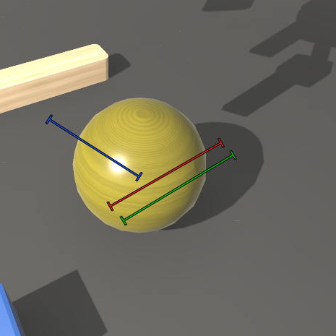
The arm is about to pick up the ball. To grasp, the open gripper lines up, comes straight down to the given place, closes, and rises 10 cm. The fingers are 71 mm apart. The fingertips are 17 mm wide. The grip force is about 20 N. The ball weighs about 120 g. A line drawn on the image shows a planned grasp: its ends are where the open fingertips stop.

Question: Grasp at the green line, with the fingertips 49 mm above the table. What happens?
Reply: It slips out as the fingers close.
